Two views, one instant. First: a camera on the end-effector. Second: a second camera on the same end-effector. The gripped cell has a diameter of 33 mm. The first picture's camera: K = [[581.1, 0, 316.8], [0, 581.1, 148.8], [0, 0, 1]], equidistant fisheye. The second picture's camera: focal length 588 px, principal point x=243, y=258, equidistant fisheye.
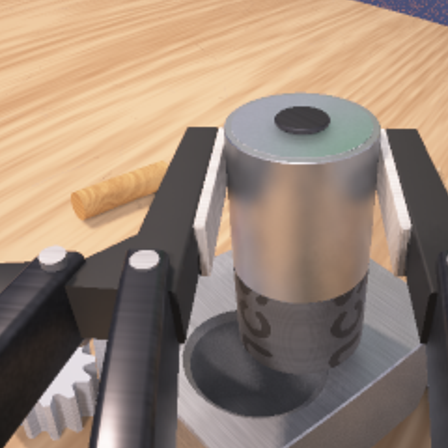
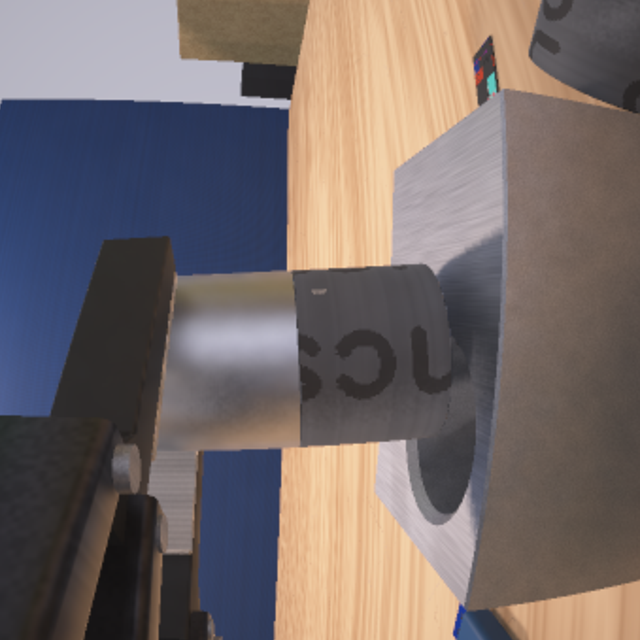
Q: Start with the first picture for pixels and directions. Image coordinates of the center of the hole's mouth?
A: x=256, y=359
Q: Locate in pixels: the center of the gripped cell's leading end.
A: x=300, y=327
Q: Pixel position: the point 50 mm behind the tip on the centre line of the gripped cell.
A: x=301, y=168
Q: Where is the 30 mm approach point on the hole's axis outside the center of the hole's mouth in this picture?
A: x=267, y=273
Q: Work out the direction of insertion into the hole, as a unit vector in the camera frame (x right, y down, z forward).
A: [-0.15, 0.87, 0.46]
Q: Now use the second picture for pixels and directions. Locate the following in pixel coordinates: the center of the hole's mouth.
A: x=435, y=428
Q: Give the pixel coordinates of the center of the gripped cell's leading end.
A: x=427, y=350
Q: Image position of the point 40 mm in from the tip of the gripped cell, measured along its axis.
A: x=216, y=362
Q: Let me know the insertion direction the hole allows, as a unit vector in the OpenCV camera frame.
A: [1.00, 0.06, 0.03]
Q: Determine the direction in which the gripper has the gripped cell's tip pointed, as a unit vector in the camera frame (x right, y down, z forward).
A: [1.00, -0.05, -0.05]
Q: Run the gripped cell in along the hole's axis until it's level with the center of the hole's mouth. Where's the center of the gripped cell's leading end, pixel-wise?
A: x=442, y=350
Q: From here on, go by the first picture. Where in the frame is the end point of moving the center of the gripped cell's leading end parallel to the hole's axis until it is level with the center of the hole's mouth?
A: x=299, y=335
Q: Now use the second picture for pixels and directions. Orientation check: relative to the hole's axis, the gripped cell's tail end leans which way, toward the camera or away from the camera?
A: away
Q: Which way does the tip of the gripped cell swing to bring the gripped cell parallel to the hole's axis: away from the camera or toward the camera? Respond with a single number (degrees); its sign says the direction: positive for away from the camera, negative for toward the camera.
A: 5.5
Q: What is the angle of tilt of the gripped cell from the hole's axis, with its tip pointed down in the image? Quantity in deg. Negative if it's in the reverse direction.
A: -5.1
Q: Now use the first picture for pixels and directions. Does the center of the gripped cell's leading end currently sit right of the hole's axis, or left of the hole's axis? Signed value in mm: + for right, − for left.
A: 10
